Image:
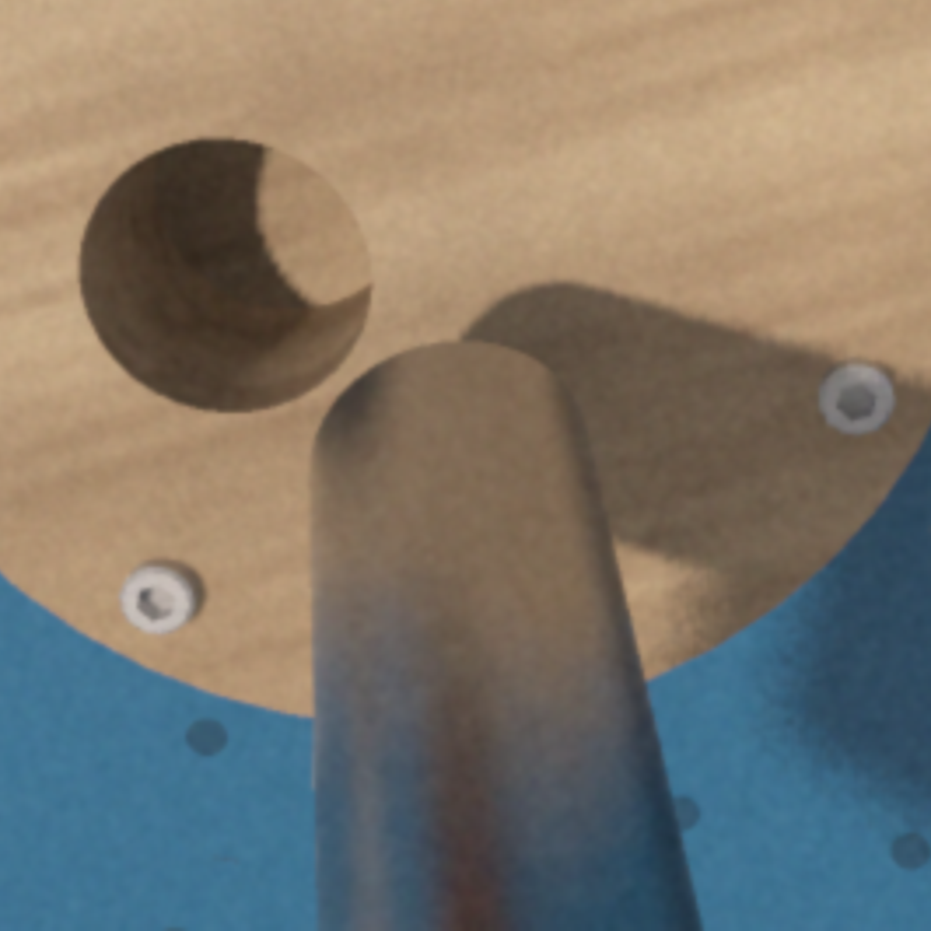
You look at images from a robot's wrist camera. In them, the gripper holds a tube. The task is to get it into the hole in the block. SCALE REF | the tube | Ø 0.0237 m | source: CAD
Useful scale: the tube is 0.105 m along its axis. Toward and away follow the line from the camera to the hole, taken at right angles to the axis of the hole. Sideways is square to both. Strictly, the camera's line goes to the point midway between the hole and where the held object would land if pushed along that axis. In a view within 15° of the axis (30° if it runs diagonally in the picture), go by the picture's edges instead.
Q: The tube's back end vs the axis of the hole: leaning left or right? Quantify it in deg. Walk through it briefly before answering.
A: Tip at x=451, y=463
50 mm back along its center line: x=503, y=887
If it were straight, that would be at x=331, y=825
The difference has a component of 184.8 px right
At about 15.46 px/mm, that's 184.8 / 15.46 = 12.0 mm
Its back end leans asin(12.0 / 50) = 14° that way, so its tip points left
Answer: 14° right

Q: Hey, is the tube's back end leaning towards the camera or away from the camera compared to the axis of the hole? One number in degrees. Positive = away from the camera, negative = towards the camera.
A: 0

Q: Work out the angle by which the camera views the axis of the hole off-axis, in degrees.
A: 26

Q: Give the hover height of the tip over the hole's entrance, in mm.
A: 15.4

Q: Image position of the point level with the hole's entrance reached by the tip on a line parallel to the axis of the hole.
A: x=476, y=386
